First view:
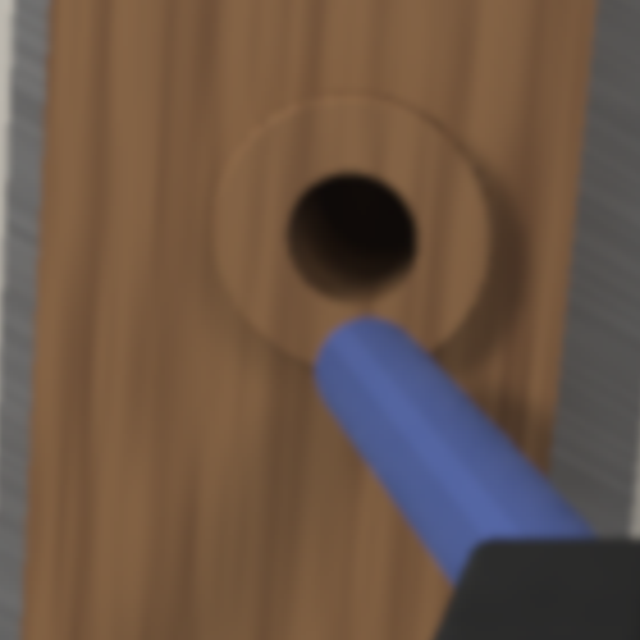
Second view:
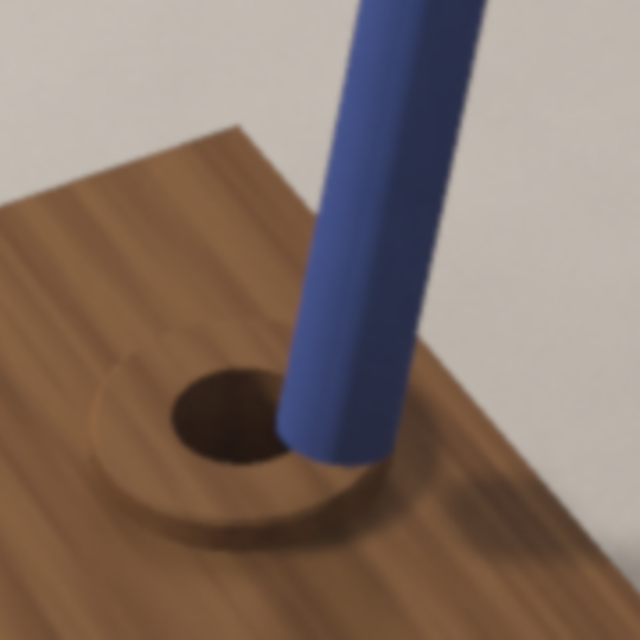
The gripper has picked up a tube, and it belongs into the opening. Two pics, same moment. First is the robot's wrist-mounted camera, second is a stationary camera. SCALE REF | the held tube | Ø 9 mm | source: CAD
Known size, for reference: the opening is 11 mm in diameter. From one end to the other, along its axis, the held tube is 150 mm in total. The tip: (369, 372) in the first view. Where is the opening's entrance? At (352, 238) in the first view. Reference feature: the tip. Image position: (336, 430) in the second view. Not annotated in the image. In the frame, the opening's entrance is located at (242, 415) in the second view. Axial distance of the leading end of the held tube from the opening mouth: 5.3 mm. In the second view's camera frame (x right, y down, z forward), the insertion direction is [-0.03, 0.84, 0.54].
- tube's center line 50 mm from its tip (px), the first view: (468, 493)
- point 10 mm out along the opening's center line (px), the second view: (241, 316)
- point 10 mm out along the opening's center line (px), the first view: (342, 256)
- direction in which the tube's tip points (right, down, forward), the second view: [-0.18, 0.90, 0.41]

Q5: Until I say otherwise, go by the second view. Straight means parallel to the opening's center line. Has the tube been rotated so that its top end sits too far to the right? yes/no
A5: yes

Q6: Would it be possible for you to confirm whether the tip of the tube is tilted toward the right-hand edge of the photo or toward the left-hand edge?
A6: It is tilted toward the left-hand edge.

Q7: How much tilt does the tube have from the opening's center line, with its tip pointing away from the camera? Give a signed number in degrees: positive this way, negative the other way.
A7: -8

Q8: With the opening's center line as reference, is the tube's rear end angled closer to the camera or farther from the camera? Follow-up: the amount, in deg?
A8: farther, 8°
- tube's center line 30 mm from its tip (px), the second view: (405, 85)
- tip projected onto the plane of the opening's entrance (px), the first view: (374, 360)
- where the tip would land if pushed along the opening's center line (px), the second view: (335, 483)
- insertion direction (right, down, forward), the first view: [-0.06, -0.33, 0.94]

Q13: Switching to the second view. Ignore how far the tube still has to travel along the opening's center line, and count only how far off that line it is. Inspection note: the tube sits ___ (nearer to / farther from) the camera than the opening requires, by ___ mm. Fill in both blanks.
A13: Nearer to, 7.5 mm

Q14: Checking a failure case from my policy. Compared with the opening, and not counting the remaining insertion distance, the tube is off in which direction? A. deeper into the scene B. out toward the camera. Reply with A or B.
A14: B

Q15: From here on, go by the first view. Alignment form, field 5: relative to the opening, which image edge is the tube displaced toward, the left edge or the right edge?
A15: Right edge

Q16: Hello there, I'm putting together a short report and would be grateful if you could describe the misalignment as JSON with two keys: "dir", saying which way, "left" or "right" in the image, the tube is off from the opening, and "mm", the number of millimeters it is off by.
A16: {"dir": "right", "mm": 1.3}
